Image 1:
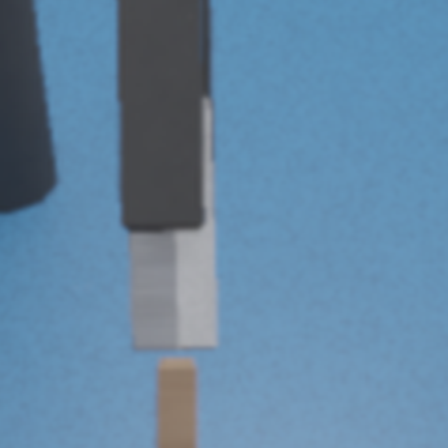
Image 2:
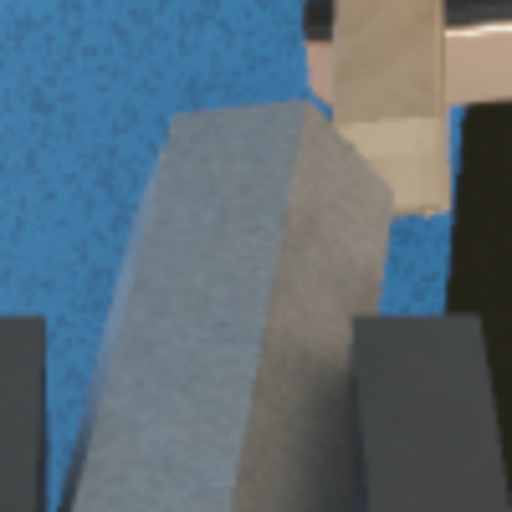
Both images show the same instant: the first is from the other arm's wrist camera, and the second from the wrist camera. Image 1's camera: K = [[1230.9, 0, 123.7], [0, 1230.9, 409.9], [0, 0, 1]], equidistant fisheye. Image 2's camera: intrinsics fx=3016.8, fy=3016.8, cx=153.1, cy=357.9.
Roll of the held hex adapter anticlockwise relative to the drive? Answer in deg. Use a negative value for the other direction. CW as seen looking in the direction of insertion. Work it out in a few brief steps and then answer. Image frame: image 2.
Across its leading end, its midline runs from (154, 164) to (371, 240)
Matched to the drive, that would run from (150, 208) to (378, 197)
So it's rolled about 26° clockwise
Answer: -26
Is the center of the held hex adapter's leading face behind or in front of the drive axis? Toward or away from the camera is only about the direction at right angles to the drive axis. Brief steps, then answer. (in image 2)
Image 2: leading end at (263, 202), drive at (391, 182)
Image 1: leading end at (173, 350), drive at (176, 357)
Let g be the gap along the axis, d the offset away from image 2's camera, and s the offset to the right in image 2
s ≈ -7.2 mm
In image 2 it looks 1.1 mm out along the axis: 0.5 g + 0.87 d + 0.04 s = 1.1
In image 1 it looks 1.2 mm out along the axis: 1.0 g + 0.01 d - 0.06 s = 1.2
Solving: g = 0.8 mm, d = 1.2 mm
Answer: Behind
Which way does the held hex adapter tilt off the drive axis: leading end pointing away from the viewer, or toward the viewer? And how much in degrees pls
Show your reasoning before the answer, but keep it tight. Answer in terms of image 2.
If it were straight, the held hex adapter would be seen about 30° from end-on
It's seen about 33° from end-on
Its back end leans 33 - 30 = 3° away from the viewer, so its leading end points toward the viewer
Answer: 3 degrees toward
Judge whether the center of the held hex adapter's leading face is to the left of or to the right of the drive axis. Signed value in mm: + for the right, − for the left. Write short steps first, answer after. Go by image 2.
Leading end at (263, 202), drive at (391, 182)
Gap along the axis ≈ 0.7 mm
Pushed straight on, it lands at (264, 196)
Its miss has a component of 126.5 px to the left
Scale that way ≈ 17.57 px/mm
Offset = 126.5 / 17.57 = 7.2 mm
Answer: -7.2
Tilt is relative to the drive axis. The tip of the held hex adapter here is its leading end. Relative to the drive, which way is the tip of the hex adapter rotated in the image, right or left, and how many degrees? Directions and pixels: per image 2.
Right, 4 degrees
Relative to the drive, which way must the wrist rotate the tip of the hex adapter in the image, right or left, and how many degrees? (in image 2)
Left, 4 degrees
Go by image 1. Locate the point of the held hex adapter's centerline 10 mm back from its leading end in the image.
(172, 288)
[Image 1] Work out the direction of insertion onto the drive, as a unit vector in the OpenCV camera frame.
[0.00, 0.99, 0.11]
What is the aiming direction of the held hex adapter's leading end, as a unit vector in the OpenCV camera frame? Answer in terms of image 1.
[0.03, 1.00, 0.03]
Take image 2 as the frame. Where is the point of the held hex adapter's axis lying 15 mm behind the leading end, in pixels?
(233, 354)
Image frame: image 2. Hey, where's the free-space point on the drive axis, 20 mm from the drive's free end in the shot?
(391, 377)
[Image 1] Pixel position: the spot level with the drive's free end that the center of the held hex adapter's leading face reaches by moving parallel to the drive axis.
(173, 354)
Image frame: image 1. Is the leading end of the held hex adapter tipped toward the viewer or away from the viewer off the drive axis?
Toward
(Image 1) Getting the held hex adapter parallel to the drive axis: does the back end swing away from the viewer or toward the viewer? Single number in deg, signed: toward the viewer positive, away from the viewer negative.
+4
